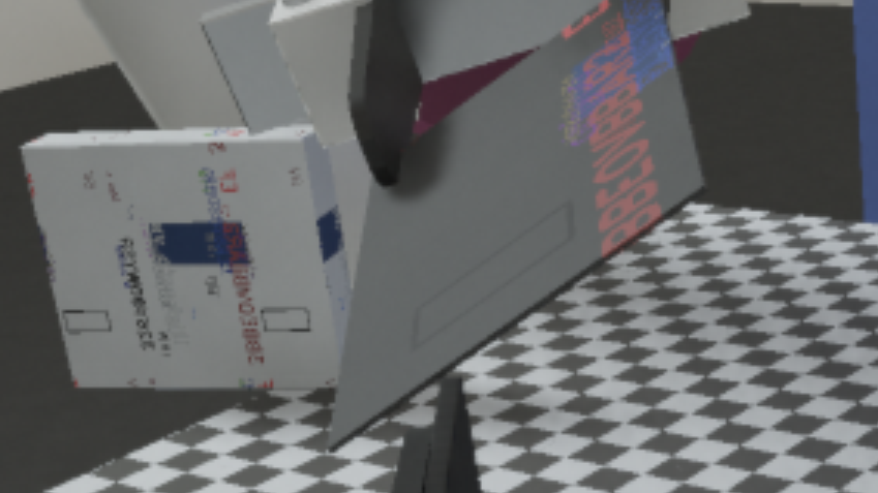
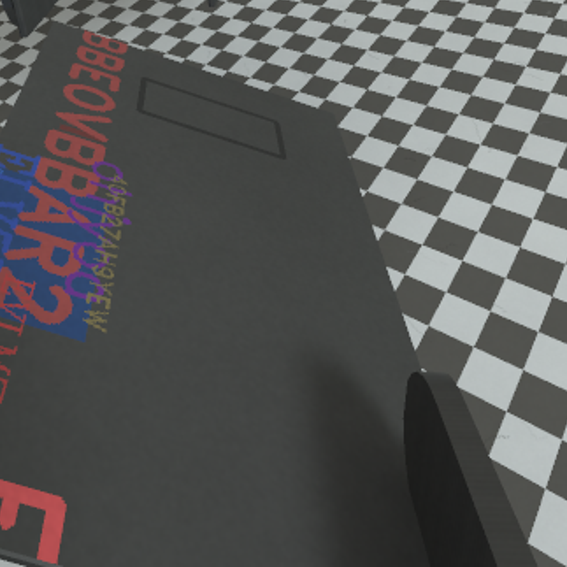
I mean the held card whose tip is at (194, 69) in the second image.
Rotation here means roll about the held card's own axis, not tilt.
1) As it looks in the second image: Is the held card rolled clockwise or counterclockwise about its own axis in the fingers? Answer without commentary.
clockwise
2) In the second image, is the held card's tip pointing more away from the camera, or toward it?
away
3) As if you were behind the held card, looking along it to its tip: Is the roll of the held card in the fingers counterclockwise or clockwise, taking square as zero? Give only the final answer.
clockwise
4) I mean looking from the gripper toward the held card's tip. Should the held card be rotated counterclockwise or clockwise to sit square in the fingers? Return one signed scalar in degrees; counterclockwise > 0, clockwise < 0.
+19
